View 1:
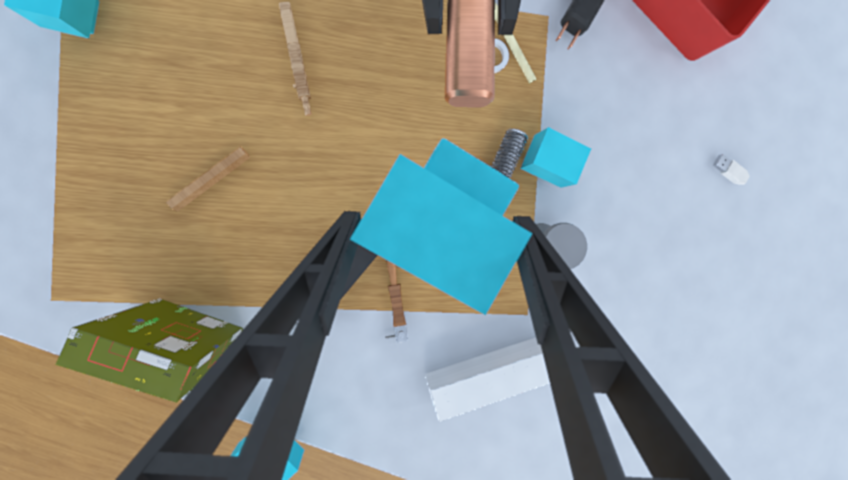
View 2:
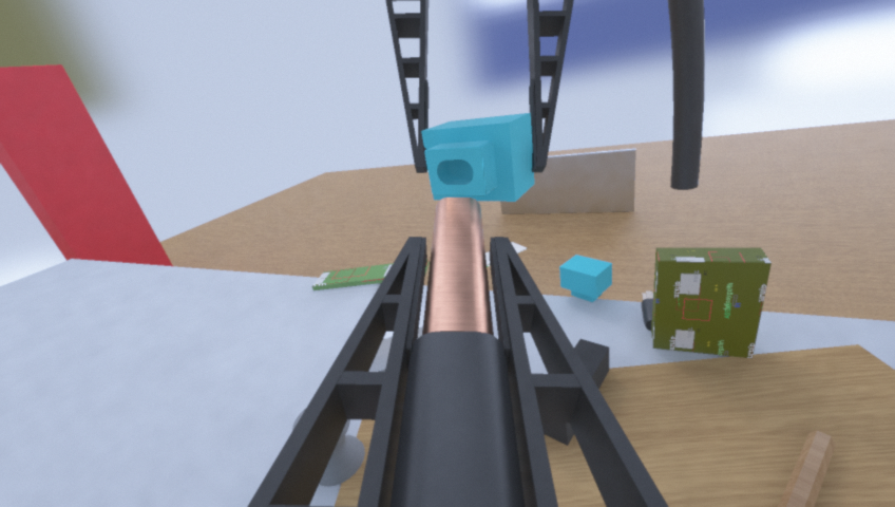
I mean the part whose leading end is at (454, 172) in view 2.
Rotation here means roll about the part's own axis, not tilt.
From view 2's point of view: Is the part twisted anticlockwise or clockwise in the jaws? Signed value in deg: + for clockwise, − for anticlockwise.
-9
